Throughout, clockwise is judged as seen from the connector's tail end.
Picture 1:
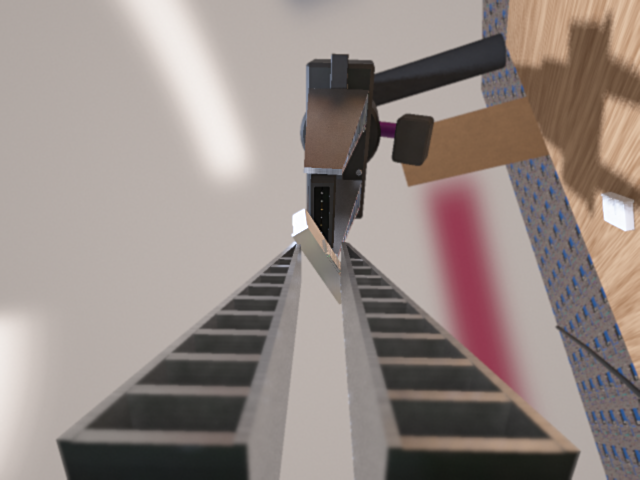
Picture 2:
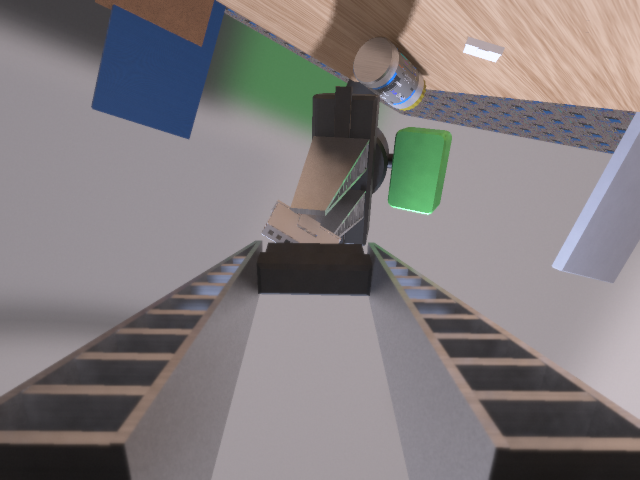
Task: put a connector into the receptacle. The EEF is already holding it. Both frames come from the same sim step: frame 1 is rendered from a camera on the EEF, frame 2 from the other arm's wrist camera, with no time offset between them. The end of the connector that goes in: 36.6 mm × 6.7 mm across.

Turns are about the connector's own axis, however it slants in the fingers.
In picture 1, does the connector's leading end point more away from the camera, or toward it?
Away
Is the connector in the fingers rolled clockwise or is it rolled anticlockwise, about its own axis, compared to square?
Anticlockwise
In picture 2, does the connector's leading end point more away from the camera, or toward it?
Toward
